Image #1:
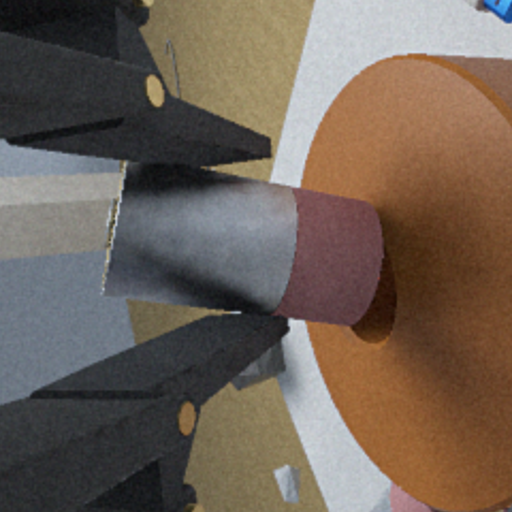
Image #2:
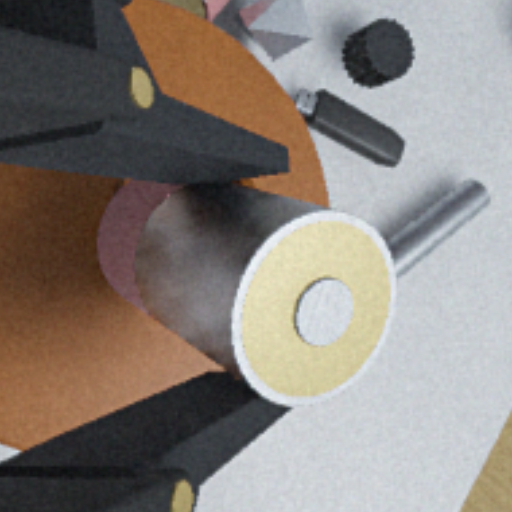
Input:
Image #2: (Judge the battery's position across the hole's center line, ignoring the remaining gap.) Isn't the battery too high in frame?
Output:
No

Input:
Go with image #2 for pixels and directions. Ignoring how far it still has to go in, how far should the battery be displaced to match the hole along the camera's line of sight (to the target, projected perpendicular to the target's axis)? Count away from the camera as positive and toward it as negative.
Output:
+8.9 mm

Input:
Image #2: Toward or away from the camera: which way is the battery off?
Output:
Toward the camera

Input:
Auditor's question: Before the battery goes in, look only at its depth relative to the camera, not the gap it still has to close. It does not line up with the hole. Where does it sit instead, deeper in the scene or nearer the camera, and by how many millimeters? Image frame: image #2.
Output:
Nearer the camera, 8.9 mm

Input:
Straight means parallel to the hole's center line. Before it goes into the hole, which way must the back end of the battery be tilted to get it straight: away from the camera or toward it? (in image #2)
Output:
The back end must be tilted 4° toward the camera.

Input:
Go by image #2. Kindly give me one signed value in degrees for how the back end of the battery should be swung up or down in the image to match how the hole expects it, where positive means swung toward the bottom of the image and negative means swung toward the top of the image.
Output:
-15°

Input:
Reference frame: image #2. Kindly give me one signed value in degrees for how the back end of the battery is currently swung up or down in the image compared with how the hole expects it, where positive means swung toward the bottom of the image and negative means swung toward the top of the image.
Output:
+15°

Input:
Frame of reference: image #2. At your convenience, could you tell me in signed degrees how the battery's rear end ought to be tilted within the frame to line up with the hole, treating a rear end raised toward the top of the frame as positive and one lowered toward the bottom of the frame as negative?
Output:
+15°
